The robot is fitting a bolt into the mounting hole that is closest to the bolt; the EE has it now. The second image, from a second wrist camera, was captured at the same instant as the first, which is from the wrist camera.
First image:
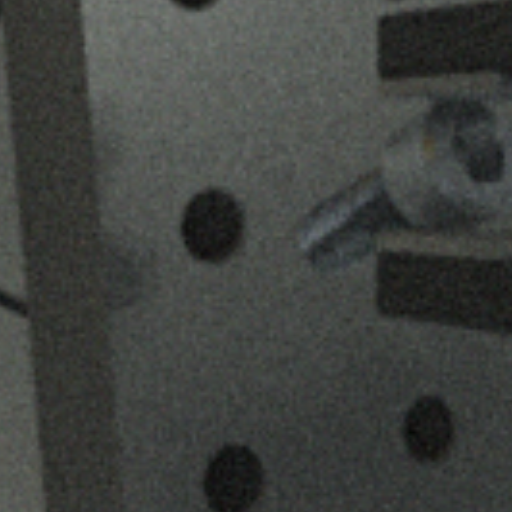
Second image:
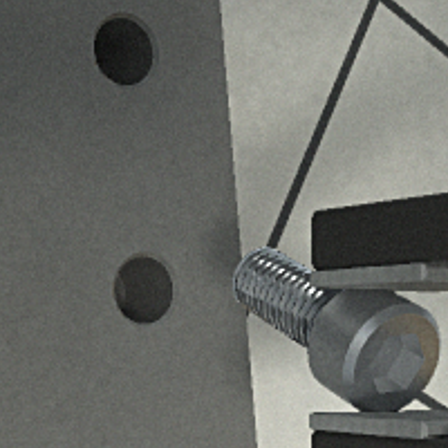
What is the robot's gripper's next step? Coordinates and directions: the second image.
Swing the bolt's tail end 21° up in the image and 3° farther from the camera, pivoting on its tip. Move the bolt 0.6 mm down in the image and 0.8 mm closer to the camera. Then guide it straight in.
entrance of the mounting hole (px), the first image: [214, 226]
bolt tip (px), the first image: [324, 242]
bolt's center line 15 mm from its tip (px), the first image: [405, 194]
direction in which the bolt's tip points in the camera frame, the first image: [-0.51, 0.39, 0.77]
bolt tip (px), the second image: [258, 277]
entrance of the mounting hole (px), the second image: [146, 290]
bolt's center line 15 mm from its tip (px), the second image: [331, 322]
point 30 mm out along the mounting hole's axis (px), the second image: [279, 281]
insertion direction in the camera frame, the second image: [-0.53, 0.03, 0.85]
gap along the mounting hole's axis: 24.8 mm
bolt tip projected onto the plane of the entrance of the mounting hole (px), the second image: [151, 285]
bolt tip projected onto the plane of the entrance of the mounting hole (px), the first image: [209, 232]
